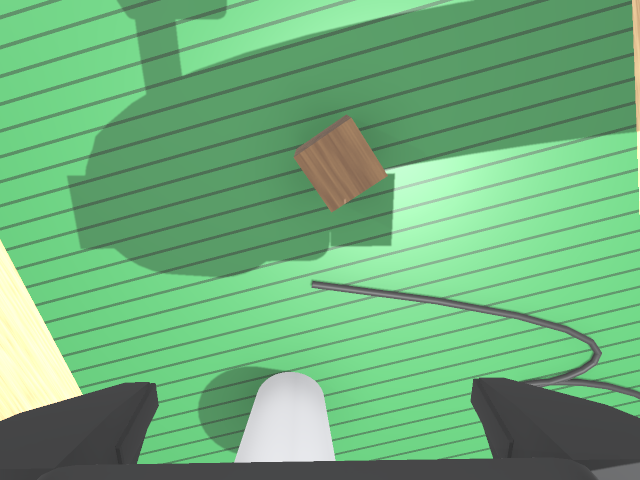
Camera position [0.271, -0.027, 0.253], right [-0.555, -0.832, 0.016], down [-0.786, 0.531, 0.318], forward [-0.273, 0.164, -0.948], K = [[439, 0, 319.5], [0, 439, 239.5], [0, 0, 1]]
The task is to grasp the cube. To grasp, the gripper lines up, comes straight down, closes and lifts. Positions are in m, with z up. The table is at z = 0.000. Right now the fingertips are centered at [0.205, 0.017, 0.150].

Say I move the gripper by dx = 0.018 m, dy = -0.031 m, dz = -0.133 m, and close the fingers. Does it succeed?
Yes

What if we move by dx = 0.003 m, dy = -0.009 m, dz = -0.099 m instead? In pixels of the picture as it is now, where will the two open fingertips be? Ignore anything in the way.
[235, 248] and [415, 246]

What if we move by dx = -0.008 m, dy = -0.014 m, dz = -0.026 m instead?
[232, 340] and [493, 337]

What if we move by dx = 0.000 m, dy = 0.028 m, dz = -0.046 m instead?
[141, 351] and [366, 348]

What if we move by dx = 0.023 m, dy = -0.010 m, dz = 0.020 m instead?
[91, 358] and [491, 353]
